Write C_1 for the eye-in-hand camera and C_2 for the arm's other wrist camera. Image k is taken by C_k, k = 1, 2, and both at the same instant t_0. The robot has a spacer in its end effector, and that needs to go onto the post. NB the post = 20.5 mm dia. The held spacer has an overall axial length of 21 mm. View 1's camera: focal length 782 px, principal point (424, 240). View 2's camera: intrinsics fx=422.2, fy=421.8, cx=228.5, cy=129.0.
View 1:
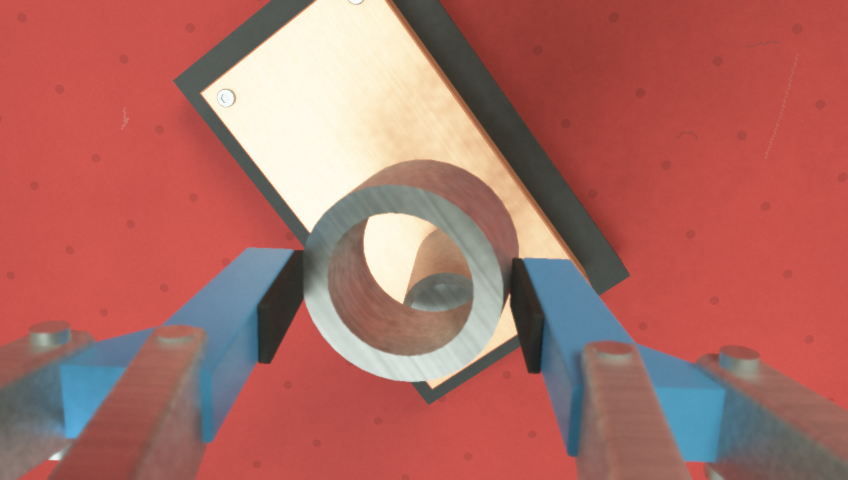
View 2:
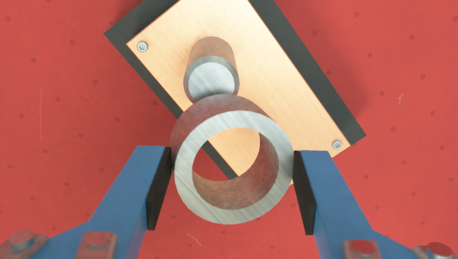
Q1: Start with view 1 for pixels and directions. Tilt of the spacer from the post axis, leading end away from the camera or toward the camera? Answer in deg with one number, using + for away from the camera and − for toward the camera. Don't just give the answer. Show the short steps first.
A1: Leading end at (427, 249)
20 mm back along its center line: (400, 284)
If it were straight, that would be at (420, 280)
The difference has a component of 8.0 px away from the camera
At about 5.3 px/mm, that's 8.0 / 5.3 = 1.5 mm
Its tail end leans asin(1.5 / 20) = 4° that way, so its leading end points toward the camera
So: -4

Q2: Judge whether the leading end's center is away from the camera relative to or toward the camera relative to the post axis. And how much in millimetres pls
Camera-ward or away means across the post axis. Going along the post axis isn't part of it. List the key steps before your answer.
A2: View 1: leading end at (427, 249), post at (446, 319)
View 2: leading end at (222, 145), post at (211, 85)
Let g be the gap along the axis, d the offset away from view 1's camera, and s the offset to the right in view 1
s ≈ -6.3 mm
In view 1 it looks -13.5 mm out along the axis: 0.36 g + 0.93 d + 0.05 s = -13.5
In view 2 it looks 21.0 mm out along the axis: 0.27 g - 0.96 d - 0.09 s = 21.0
Solving: g = 10.6 mm, d = -18.3 mm
So: Toward, 18.3 mm

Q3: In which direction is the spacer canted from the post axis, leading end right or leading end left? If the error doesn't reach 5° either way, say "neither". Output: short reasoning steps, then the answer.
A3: Leading end at (427, 249)
20 mm back along its center line: (400, 284)
If it were straight, that would be at (420, 280)
The difference has a component of 18.9 px left
At about 5.58 px/mm, that's 18.9 / 5.58 = 3.4 mm
Its tail end leans asin(3.4 / 20) = 10° that way, so its leading end points right
So: Right
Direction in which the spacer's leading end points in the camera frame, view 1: [0.24, -0.30, 0.92]
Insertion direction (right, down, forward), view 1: [0.07, -0.26, 0.96]
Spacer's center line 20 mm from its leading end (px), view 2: (235, 168)
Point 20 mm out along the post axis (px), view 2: (211, 102)
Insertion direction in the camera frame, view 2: [-0.03, -0.37, 0.93]
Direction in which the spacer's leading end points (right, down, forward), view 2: [-0.21, -0.31, 0.93]
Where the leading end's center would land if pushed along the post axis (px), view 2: (222, 134)
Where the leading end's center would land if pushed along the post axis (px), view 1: (430, 236)
